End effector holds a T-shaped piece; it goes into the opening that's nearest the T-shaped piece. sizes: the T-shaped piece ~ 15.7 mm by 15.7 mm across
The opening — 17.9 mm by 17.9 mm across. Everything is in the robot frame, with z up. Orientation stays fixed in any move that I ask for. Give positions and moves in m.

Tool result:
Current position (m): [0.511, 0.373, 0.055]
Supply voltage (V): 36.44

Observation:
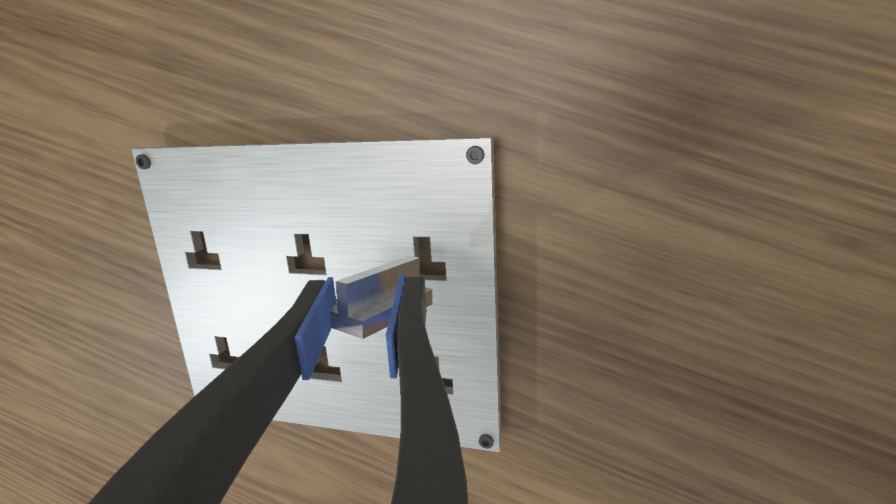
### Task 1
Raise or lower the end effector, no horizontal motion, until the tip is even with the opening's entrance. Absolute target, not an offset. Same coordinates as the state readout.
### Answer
[0.511, 0.373, 0.032]
